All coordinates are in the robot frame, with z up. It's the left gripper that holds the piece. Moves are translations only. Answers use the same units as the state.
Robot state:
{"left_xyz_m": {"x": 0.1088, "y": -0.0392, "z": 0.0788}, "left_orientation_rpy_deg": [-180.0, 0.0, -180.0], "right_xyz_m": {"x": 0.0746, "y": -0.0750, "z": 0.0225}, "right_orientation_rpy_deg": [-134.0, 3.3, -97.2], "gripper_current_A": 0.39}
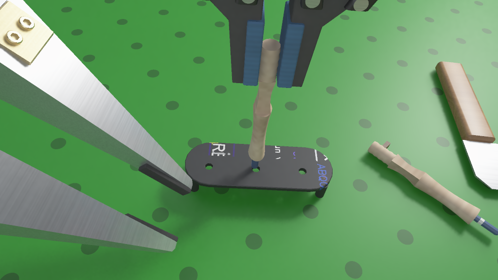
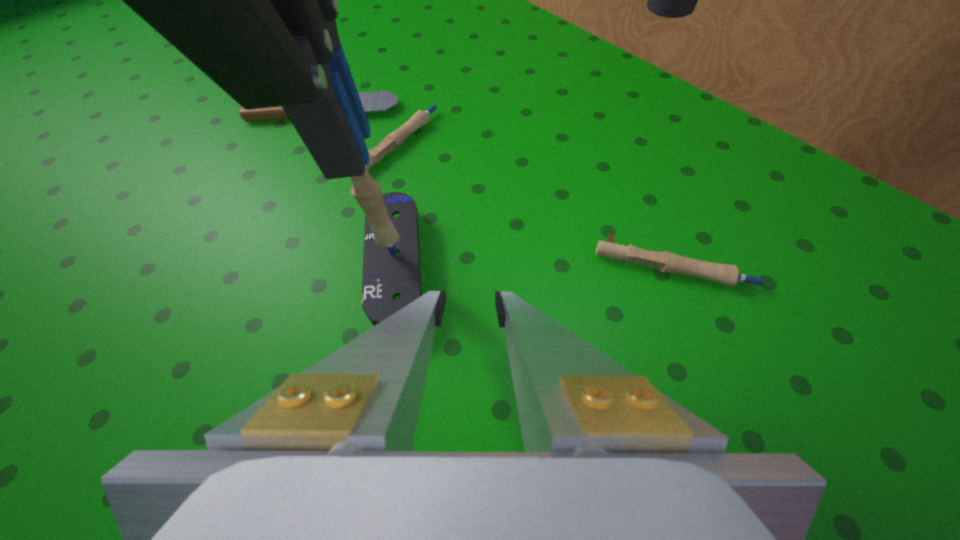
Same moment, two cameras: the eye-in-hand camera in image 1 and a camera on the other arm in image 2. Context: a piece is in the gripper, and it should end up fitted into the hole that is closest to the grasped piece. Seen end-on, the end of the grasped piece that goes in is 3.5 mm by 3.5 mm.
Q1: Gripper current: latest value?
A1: 0.39 A
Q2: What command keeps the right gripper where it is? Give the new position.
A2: {"x": 0.0746, "y": -0.0750, "z": 0.0225}
